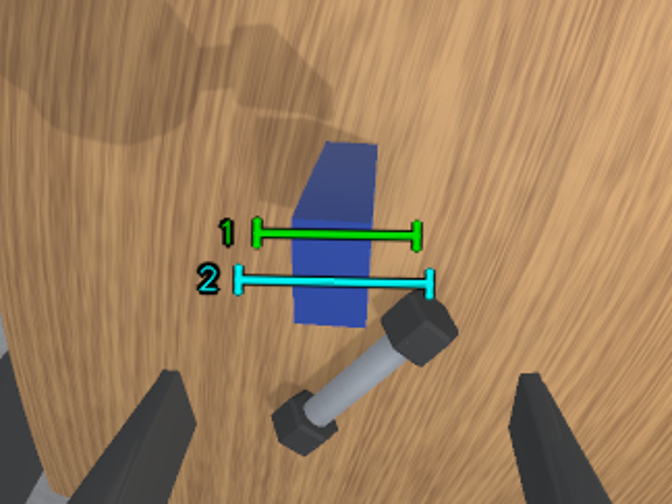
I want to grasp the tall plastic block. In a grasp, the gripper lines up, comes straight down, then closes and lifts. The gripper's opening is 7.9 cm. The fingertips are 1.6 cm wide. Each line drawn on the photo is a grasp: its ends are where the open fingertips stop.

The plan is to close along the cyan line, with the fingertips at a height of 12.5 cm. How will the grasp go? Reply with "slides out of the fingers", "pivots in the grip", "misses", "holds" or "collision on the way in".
misses
